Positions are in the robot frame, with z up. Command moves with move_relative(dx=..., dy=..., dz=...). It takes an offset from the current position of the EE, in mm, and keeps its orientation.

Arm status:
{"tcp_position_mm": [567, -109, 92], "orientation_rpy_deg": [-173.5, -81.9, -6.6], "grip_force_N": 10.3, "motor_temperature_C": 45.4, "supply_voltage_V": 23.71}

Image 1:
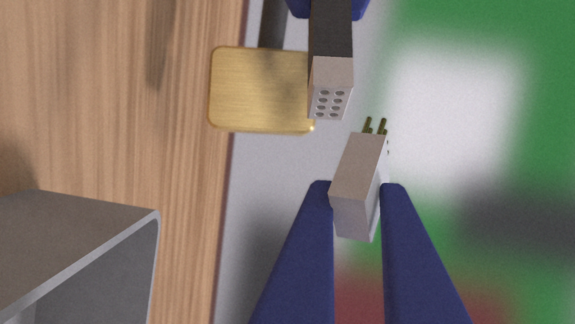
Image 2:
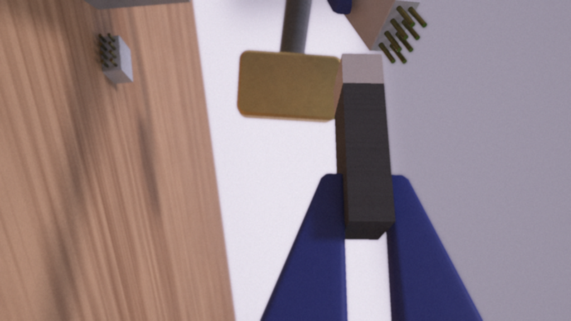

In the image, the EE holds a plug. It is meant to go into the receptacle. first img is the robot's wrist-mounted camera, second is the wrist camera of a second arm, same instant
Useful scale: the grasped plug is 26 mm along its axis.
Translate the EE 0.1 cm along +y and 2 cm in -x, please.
move_relative(dx=-20, dy=1, dz=0)
